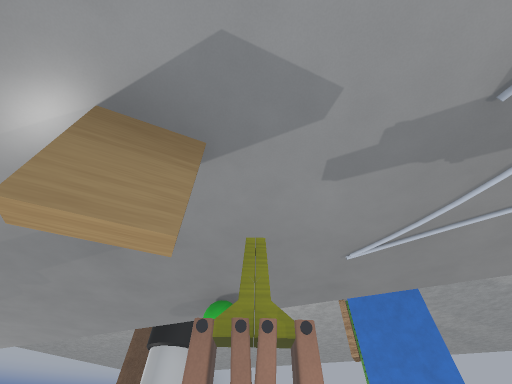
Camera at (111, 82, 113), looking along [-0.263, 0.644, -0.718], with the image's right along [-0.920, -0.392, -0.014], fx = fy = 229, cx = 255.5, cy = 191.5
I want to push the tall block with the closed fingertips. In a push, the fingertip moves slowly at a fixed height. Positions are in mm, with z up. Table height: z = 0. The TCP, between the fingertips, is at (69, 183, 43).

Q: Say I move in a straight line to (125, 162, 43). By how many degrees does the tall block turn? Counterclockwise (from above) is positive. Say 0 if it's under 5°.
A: 21

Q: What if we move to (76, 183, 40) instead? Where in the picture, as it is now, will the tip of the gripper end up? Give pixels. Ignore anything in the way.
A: (244, 238)

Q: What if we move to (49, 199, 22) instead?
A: (274, 237)

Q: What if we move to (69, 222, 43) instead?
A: (232, 275)

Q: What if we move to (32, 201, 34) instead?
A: (295, 259)

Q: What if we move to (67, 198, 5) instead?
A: (251, 211)

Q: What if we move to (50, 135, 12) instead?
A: (324, 158)

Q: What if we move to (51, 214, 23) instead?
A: (262, 248)

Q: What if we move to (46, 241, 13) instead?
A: (254, 255)
